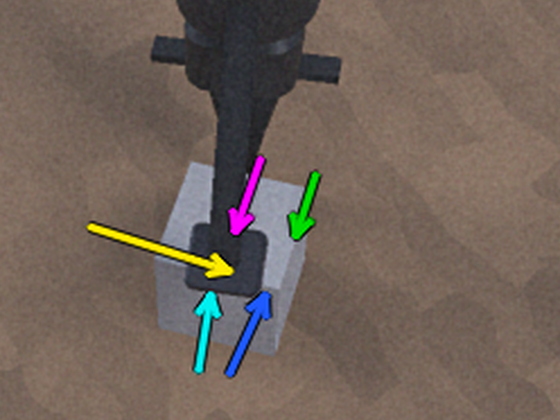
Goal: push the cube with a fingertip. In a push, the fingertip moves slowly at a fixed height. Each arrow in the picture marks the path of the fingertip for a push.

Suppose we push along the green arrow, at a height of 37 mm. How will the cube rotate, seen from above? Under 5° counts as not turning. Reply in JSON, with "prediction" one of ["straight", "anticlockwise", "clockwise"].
{"prediction": "clockwise"}
